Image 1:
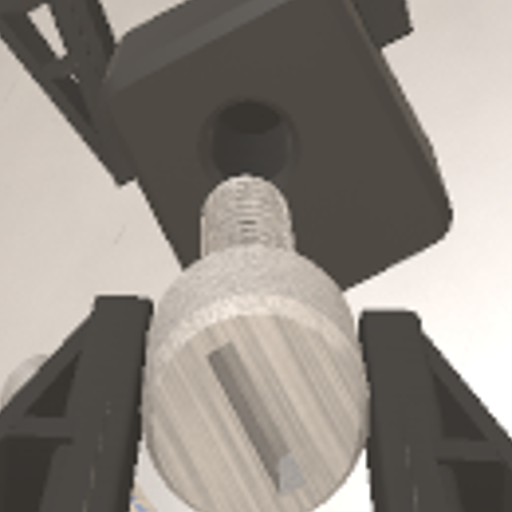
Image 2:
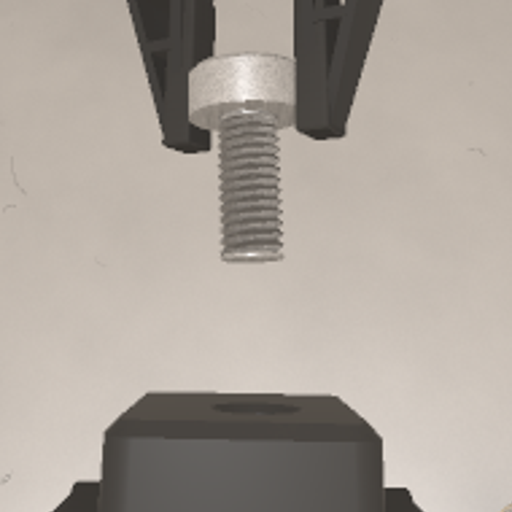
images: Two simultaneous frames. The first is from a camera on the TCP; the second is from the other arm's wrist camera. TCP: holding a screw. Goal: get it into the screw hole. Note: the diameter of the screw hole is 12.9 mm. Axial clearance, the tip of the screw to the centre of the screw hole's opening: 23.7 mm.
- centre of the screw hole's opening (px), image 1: [249, 147]
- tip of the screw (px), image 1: [245, 219]
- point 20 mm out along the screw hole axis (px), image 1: [246, 218]
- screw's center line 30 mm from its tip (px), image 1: [254, 377]
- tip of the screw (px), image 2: [252, 259]
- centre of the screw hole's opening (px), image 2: [256, 408]
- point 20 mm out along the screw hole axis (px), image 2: [257, 282]
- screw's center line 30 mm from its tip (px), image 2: [247, 98]
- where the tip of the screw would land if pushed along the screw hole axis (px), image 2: [251, 409]
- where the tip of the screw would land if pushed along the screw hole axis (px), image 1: [249, 134]
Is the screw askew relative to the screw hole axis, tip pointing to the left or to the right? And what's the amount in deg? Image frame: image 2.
right, 3 deg
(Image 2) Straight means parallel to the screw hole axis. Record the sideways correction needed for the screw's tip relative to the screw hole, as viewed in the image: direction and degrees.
Left, 3°
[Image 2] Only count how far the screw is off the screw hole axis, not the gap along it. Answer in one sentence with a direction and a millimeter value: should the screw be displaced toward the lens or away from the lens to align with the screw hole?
It should be displaced 2 mm away from the lens.
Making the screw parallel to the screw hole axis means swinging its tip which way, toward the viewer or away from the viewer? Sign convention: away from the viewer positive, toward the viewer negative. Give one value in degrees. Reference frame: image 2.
1
